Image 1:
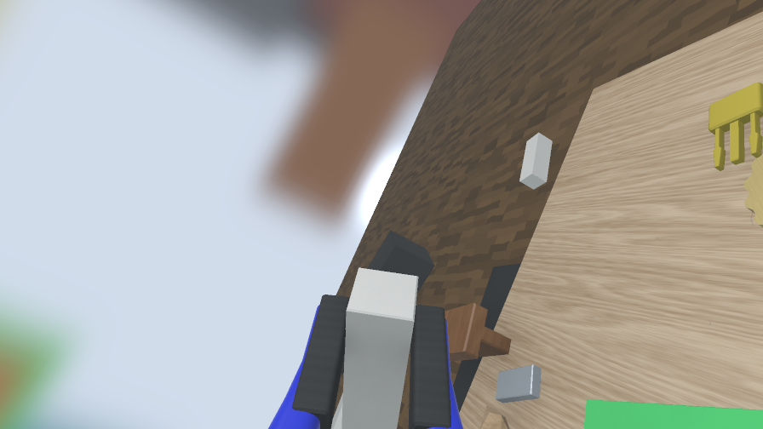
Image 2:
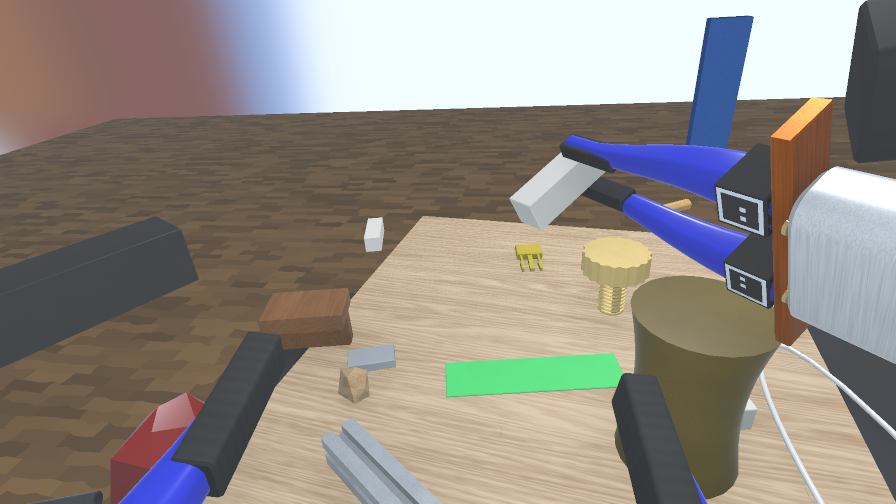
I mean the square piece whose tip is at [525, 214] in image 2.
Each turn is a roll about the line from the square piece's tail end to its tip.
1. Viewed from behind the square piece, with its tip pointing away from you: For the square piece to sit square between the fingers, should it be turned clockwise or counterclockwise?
Counterclockwise

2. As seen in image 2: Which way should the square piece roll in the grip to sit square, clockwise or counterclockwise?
Clockwise

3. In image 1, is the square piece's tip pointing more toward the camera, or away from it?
Away

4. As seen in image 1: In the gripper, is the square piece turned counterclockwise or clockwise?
Clockwise
